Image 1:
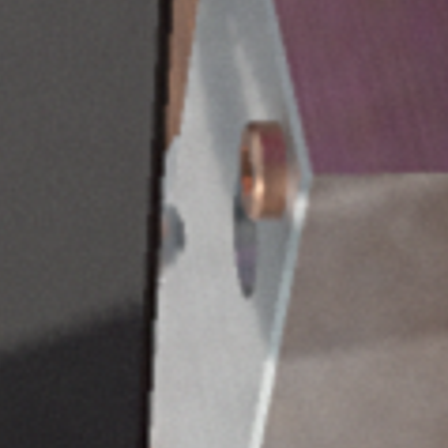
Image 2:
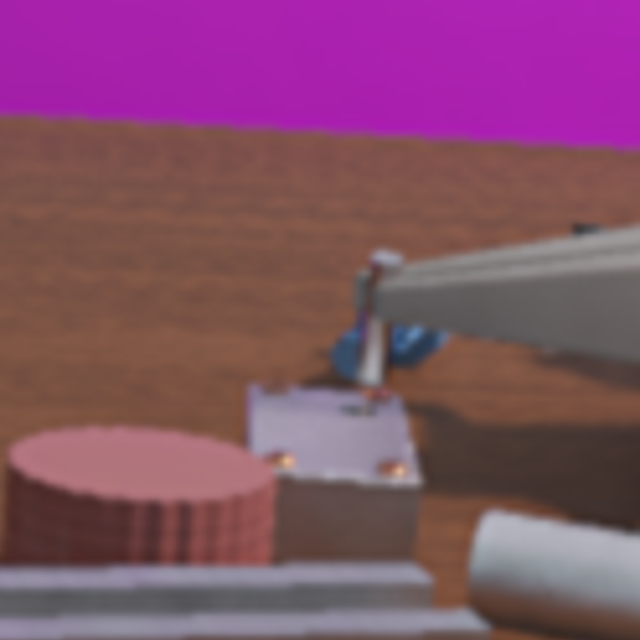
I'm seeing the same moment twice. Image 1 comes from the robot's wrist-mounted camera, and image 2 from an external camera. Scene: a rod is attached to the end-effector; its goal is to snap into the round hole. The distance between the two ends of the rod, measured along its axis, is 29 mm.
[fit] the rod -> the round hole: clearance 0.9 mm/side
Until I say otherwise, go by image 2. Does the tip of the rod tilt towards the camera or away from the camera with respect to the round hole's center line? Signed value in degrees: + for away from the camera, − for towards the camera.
6
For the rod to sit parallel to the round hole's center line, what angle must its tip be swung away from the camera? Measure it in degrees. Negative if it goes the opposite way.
-6
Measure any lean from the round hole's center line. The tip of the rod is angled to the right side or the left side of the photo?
It is angled to the left side.
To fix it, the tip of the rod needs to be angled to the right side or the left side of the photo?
It needs to be angled to the right side.
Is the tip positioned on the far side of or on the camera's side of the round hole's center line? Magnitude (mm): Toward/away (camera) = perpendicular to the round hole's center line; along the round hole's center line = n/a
3.5 mm to the far side
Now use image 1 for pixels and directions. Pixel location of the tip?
(184, 231)
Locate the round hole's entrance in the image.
(244, 233)
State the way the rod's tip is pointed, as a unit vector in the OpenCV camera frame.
[0.99, -0.13, -0.05]
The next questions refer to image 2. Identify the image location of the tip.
(370, 387)
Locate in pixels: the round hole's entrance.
(357, 411)
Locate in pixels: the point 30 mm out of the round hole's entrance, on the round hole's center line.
(368, 274)
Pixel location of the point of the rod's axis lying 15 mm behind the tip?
(379, 321)
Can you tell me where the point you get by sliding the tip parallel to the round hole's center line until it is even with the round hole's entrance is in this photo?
(368, 408)
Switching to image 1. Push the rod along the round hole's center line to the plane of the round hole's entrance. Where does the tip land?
(257, 230)
